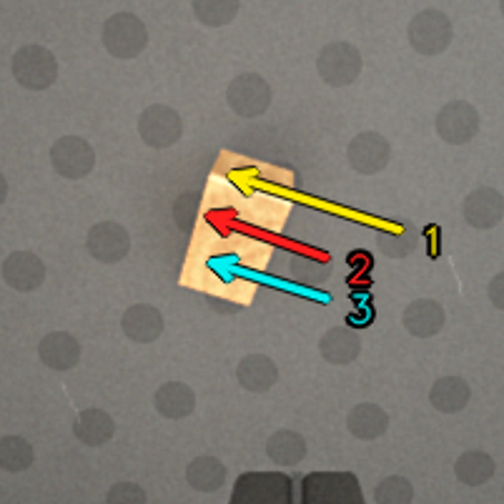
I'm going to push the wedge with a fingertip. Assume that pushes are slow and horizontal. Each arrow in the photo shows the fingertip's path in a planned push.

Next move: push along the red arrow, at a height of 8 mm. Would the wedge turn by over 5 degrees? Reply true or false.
true
